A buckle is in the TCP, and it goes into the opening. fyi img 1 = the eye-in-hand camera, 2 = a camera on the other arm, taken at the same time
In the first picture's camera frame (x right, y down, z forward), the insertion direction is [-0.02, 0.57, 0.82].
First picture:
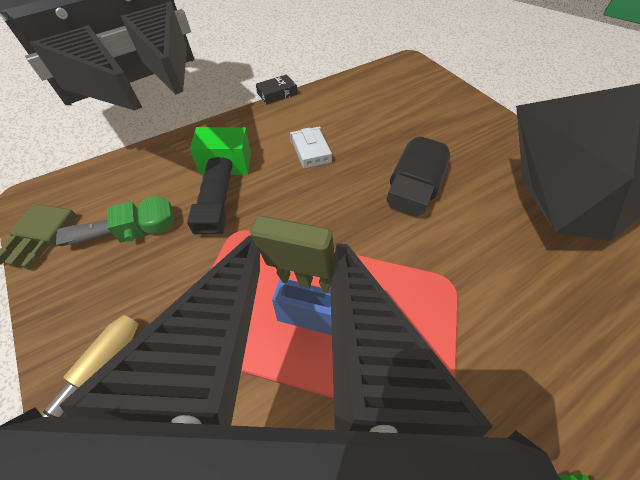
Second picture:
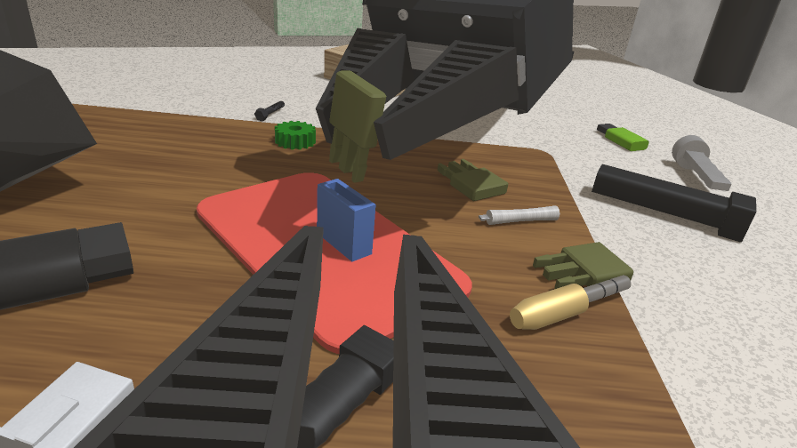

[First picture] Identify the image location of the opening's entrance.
(306, 295)
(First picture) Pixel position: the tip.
(306, 282)
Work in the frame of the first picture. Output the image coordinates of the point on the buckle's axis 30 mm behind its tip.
(294, 245)
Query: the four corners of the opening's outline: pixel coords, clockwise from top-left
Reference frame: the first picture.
(284, 284), (333, 296), (330, 308), (280, 295)
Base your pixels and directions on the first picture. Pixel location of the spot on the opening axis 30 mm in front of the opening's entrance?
(305, 260)
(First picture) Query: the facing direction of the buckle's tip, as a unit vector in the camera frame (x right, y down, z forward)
[0.10, 0.53, 0.84]
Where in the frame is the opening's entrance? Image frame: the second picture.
(345, 193)
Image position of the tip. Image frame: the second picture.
(345, 170)
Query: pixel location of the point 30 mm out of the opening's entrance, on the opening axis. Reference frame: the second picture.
(348, 128)
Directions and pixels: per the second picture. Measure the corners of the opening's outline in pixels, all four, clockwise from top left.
(326, 184), (336, 181), (366, 202), (356, 205)
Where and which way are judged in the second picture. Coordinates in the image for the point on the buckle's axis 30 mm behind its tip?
(357, 104)
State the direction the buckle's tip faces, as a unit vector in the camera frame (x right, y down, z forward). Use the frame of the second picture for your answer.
[-0.20, 0.82, 0.53]
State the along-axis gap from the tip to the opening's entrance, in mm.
11.2 mm
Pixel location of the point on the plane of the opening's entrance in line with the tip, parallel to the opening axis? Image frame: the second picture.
(344, 194)
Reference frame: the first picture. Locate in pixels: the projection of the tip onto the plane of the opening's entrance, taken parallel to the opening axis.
(306, 294)
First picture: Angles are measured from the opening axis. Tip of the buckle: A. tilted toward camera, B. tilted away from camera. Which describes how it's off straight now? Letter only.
B
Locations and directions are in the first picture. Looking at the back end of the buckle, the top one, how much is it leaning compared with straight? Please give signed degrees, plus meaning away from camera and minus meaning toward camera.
-2°
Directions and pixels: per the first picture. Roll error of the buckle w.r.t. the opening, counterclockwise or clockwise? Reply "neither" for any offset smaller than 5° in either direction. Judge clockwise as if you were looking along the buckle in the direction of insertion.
neither
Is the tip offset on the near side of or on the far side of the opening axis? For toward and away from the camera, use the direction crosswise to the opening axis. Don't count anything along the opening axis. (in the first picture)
far side
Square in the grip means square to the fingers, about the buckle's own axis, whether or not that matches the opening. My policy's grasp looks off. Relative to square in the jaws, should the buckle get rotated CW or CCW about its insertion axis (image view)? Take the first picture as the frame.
CCW
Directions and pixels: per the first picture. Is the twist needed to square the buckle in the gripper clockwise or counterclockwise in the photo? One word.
counterclockwise
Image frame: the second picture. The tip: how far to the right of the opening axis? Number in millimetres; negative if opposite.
-0.5
